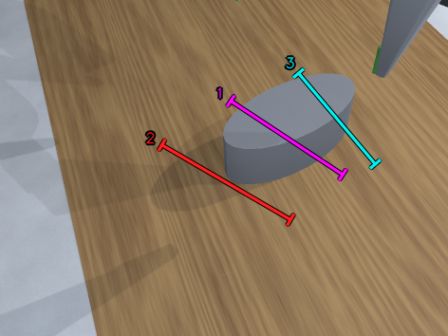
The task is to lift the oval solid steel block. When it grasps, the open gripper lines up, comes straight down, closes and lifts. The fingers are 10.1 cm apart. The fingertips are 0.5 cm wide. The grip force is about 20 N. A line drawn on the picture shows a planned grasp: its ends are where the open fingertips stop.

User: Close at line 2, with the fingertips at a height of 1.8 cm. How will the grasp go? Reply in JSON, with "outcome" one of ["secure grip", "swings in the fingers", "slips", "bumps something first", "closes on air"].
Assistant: {"outcome": "closes on air"}
